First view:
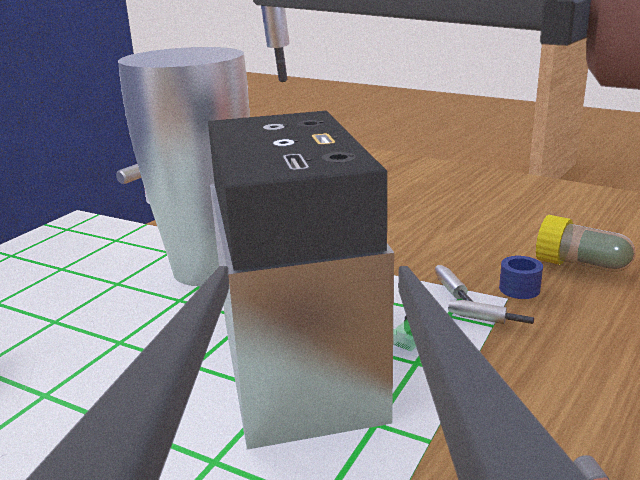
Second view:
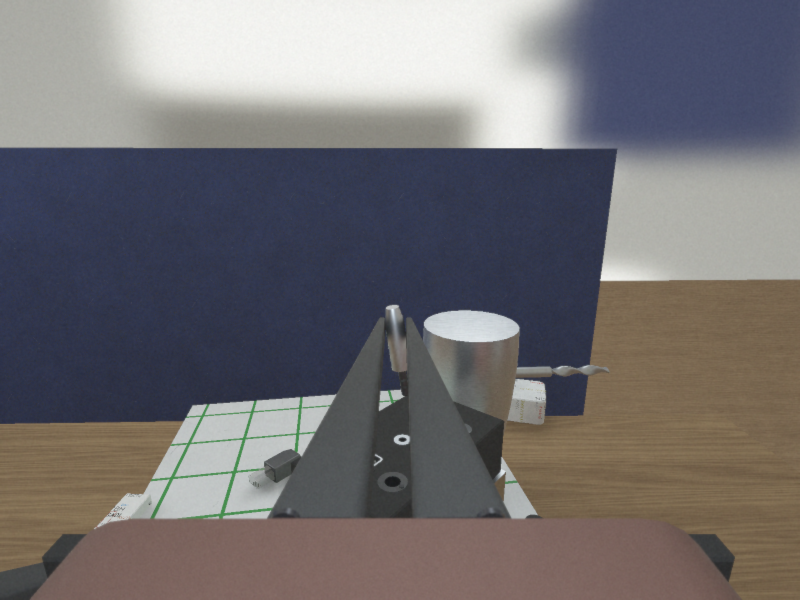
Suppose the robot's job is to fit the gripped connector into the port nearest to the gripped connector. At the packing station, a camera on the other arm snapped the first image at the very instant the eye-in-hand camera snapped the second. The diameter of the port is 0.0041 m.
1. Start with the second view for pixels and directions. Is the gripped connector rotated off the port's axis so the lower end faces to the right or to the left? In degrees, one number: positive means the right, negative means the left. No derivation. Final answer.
8

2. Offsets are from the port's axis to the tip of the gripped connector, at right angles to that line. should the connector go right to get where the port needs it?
no
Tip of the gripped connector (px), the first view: [283, 81]
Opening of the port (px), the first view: [283, 142]
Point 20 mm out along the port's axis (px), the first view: [280, 92]
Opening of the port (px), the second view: [402, 439]
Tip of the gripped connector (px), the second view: [405, 394]
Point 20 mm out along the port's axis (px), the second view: [402, 402]
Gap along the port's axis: 24 mm
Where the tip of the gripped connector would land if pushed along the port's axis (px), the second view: [405, 440]
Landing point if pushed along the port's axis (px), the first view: [286, 141]
